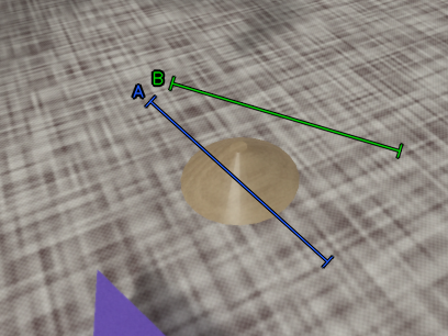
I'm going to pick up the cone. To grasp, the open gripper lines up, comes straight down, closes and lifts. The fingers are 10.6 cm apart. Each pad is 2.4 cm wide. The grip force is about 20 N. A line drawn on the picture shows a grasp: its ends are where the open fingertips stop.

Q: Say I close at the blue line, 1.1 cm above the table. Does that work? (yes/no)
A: no
